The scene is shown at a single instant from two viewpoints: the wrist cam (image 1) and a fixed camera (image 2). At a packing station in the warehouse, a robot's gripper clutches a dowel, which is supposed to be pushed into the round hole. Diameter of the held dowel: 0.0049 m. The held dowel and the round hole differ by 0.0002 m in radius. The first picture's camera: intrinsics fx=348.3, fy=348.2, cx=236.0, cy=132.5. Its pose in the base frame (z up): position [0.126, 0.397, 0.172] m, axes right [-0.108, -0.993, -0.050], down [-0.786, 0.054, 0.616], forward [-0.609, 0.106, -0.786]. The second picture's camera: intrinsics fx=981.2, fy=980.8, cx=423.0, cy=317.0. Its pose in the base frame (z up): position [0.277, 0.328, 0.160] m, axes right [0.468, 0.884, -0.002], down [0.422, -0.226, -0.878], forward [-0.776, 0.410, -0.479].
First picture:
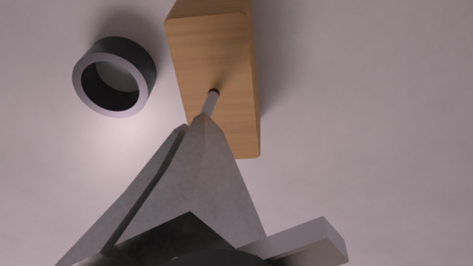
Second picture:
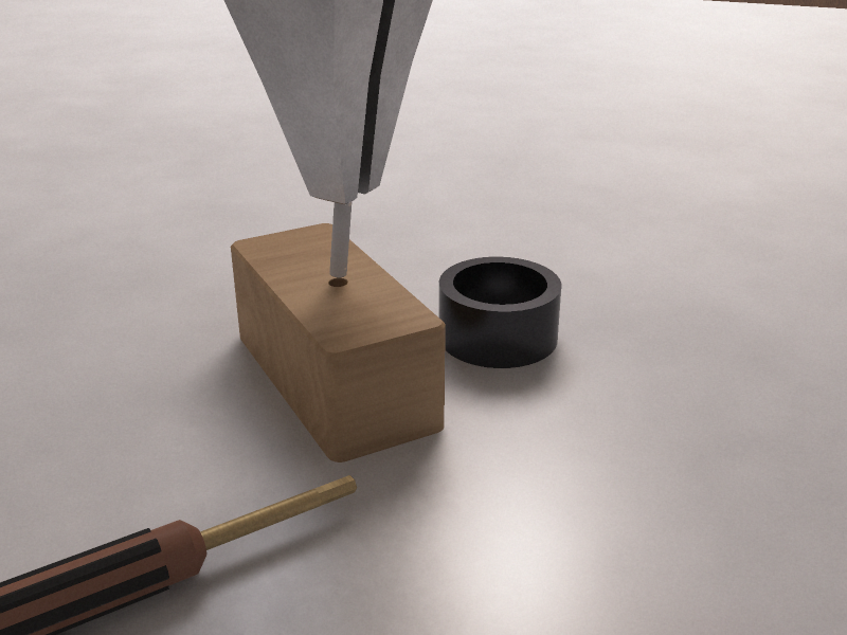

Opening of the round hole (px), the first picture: (213, 93)
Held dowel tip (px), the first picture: (213, 95)
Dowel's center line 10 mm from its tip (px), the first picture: (208, 108)
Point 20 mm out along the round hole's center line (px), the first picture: (209, 118)
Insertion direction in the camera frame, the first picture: [0.05, -0.62, 0.79]
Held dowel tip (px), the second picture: (338, 275)
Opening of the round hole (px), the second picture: (338, 282)
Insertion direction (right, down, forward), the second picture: [0.00, 0.88, 0.48]
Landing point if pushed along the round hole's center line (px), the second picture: (338, 283)
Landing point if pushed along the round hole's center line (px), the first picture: (213, 92)
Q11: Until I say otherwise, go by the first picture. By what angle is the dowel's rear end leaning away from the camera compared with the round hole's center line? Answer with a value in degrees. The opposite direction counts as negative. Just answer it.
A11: +5
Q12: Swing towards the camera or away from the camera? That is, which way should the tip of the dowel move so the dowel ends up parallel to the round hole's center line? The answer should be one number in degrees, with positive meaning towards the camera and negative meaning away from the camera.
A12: -5
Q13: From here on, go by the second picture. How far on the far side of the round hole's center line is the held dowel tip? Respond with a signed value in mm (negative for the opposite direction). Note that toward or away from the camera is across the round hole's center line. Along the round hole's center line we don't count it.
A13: -0.6
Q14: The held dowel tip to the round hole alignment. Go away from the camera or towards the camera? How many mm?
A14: 0.6 mm away
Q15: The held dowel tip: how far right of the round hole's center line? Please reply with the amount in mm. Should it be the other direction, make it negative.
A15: +0.1
